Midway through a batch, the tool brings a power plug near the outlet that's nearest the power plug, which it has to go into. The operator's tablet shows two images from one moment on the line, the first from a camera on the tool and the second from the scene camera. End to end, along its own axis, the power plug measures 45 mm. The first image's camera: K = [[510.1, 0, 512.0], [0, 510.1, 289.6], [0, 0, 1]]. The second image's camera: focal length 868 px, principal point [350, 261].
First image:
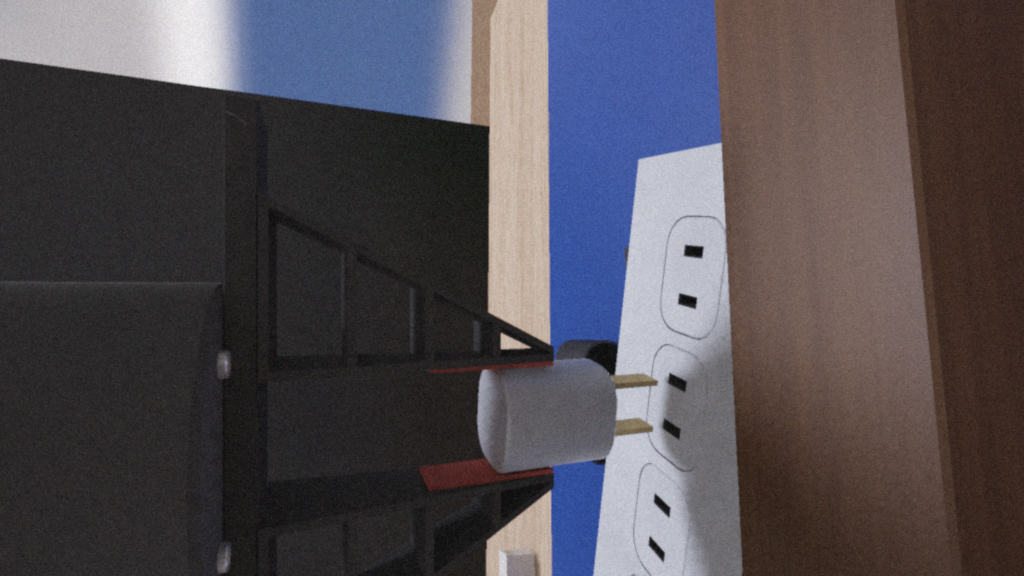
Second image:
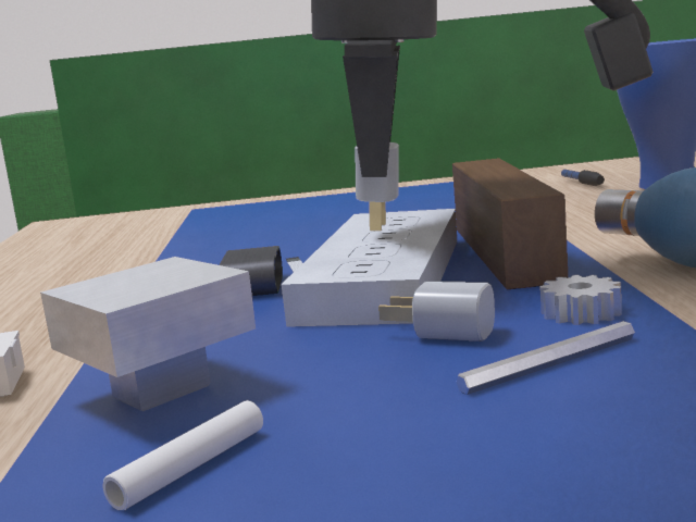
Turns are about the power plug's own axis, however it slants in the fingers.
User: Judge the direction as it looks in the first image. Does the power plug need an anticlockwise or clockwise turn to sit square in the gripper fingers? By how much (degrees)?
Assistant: Anticlockwise, 8 deg
